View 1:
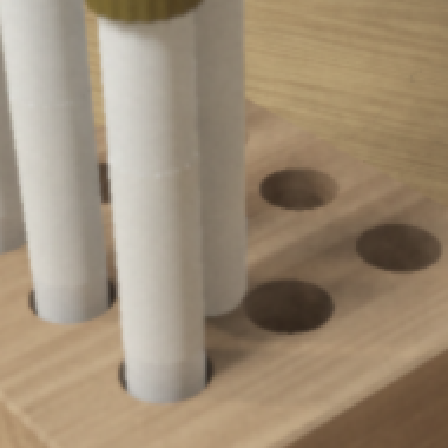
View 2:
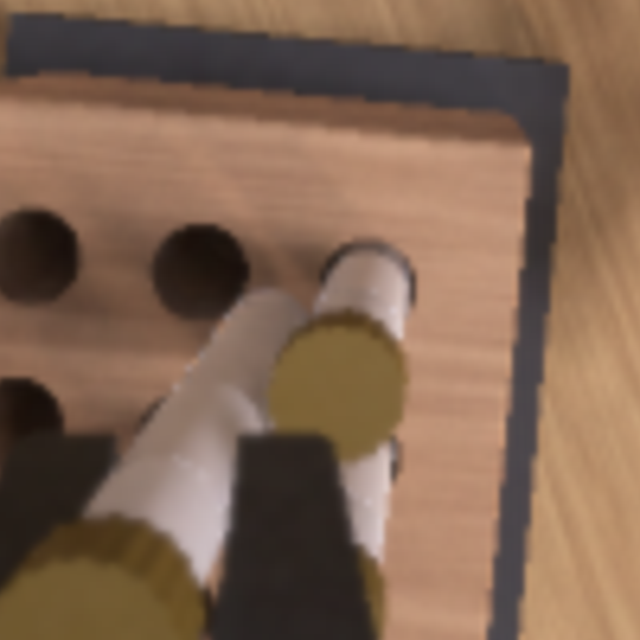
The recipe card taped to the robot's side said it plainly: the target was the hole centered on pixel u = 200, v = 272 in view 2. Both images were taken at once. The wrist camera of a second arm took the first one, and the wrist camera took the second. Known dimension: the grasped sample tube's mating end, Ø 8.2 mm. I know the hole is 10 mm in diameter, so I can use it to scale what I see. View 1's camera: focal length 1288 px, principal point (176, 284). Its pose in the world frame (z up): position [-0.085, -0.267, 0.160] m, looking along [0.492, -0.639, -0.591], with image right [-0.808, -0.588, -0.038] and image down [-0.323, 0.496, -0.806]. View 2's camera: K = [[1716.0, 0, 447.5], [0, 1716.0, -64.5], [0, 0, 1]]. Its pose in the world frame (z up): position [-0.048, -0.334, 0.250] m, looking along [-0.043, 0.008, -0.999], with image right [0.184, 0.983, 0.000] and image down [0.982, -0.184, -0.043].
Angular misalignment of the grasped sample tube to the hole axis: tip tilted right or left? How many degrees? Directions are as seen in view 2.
0.0°

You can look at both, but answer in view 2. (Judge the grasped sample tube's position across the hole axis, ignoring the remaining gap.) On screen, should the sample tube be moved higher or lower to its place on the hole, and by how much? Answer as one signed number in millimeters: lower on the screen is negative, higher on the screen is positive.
+5.2 mm

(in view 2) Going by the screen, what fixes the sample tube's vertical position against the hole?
Bring it higher
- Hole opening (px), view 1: (288, 306)
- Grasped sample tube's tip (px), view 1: (208, 295)
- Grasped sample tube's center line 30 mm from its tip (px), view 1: (201, 40)
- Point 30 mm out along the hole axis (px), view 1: (293, 57)
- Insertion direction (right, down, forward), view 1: [0.04, 0.81, 0.59]
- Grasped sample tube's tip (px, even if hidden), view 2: (268, 328)
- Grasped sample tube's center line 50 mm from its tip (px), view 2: (194, 458)
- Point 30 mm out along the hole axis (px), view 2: (148, 326)
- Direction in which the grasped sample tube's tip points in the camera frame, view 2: [0.00, 0.04, 1.00]
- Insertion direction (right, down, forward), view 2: [0.00, 0.04, 1.00]
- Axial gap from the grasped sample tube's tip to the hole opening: 2.7 mm
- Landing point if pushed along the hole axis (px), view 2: (271, 323)
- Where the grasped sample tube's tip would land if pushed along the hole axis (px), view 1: (209, 315)

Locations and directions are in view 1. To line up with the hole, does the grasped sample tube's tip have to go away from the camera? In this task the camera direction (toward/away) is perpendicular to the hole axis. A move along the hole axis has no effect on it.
Yes

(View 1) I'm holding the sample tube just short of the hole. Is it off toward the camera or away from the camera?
It's off toward the camera.
